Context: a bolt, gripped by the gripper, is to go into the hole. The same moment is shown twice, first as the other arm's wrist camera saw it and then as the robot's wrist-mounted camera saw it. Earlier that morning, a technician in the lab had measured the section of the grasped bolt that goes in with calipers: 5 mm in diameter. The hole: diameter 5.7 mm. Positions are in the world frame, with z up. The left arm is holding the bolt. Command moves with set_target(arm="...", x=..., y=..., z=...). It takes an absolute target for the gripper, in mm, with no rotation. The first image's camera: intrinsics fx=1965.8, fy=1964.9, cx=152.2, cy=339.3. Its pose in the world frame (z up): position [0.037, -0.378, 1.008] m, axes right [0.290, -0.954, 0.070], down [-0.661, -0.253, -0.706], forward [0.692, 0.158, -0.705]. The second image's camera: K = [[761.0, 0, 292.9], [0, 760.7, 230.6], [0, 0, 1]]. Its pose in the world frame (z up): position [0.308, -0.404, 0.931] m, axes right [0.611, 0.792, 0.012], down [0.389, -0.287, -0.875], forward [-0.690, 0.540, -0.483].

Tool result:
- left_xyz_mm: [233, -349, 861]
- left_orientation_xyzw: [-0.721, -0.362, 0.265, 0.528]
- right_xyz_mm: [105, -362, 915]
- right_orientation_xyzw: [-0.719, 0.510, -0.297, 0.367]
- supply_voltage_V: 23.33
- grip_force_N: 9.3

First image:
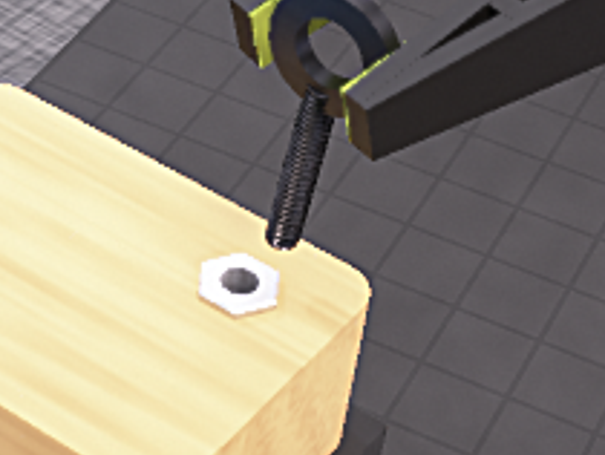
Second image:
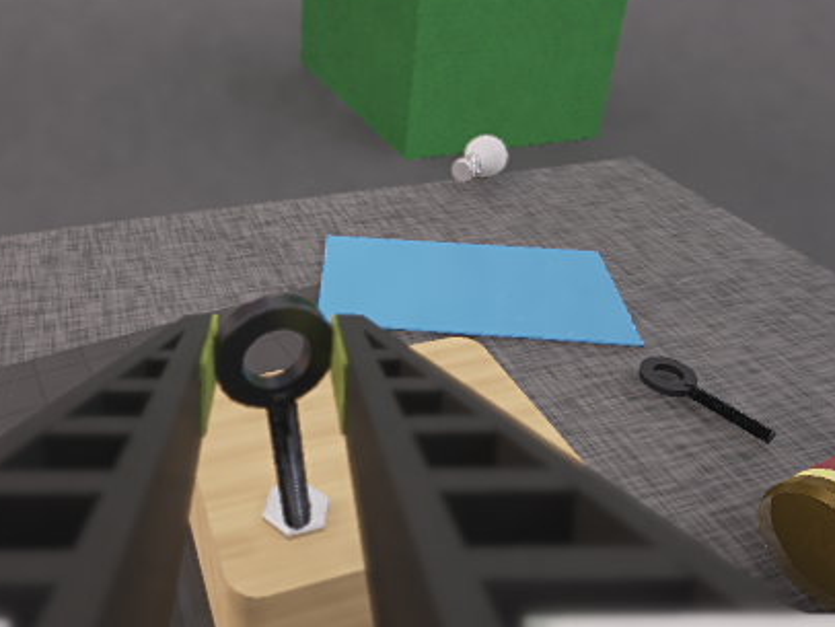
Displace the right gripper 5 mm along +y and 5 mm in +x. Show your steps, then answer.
Now at [105, -362, 915]
Move by [5, 5, 0]
x: 105 + 5 = 110
y: -362 + 5 = -357
z: 915 + 0 = 915
Final answer: set_target(arm="right", x=110, y=-357, z=915)
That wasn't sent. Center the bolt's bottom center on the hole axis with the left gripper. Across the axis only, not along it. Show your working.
Now at [233, -349, 861]
Move by [-5, 4, 0]
x: 233 - 5 = 228
y: -349 + 4 = -345
z: 861 + 0 = 861
Final answer: set_target(arm="left", x=228, y=-345, z=861)
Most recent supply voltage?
23.33 V
